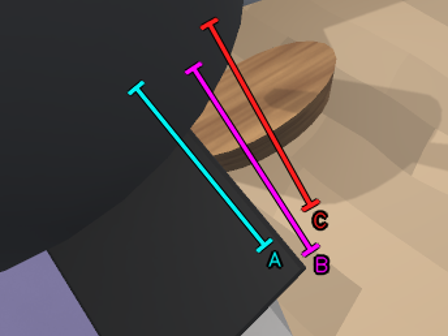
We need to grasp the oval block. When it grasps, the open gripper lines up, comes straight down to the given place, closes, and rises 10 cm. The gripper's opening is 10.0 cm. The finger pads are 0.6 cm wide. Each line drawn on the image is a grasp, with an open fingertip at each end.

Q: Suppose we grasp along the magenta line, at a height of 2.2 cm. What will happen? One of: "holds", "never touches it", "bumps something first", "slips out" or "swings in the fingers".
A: holds
